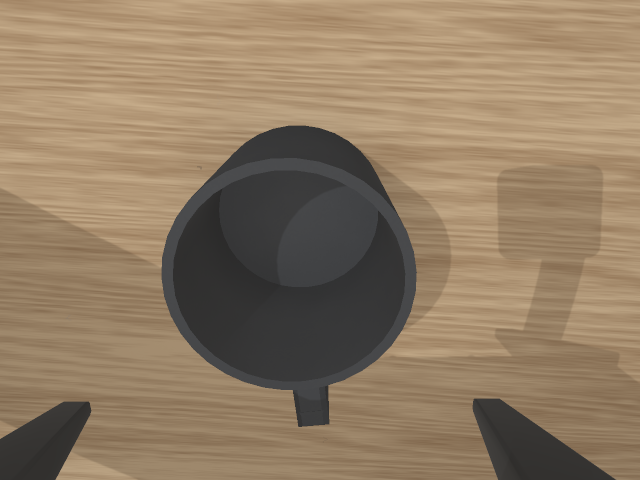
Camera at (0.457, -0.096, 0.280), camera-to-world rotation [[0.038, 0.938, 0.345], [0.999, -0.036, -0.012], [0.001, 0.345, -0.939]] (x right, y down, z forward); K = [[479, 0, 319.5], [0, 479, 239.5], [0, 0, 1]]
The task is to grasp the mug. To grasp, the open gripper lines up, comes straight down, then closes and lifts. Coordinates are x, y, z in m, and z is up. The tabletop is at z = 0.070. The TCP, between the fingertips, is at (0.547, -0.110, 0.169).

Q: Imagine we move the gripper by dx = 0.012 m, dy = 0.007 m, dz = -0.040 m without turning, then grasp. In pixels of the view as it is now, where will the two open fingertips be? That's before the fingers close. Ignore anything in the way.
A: (164, 360) and (456, 358)

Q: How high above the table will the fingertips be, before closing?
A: 0.059 m

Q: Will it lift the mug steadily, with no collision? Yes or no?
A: Yes
